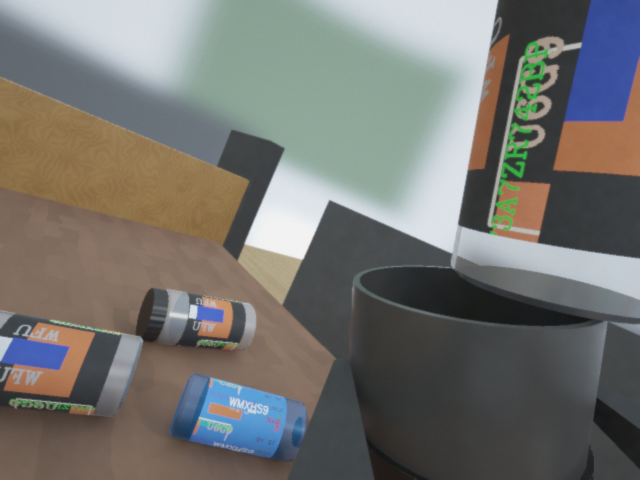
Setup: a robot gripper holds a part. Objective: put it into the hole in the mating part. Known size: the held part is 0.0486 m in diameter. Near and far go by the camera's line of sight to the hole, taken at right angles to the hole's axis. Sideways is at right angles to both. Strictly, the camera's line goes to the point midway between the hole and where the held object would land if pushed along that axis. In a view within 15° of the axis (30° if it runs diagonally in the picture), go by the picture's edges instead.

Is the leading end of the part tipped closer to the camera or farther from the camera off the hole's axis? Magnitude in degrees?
1° farther
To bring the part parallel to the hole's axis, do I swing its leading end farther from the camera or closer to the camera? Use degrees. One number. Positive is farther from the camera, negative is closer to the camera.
-1
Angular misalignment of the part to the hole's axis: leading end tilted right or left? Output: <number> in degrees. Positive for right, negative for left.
-5
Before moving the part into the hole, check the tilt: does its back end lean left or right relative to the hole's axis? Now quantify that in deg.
5° right
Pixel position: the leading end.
[548, 288]
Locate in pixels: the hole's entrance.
[464, 287]
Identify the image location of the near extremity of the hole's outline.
[446, 316]
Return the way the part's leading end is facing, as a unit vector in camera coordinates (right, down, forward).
[-0.11, 0.98, 0.17]
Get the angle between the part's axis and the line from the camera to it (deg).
79
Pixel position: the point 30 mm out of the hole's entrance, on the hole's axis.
[474, 176]
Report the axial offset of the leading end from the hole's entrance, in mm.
2
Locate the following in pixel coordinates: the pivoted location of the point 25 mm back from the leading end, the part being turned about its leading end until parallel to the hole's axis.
[560, 190]
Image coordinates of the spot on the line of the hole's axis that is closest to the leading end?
[464, 280]
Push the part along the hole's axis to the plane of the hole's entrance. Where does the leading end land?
[547, 295]
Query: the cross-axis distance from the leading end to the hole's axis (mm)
20
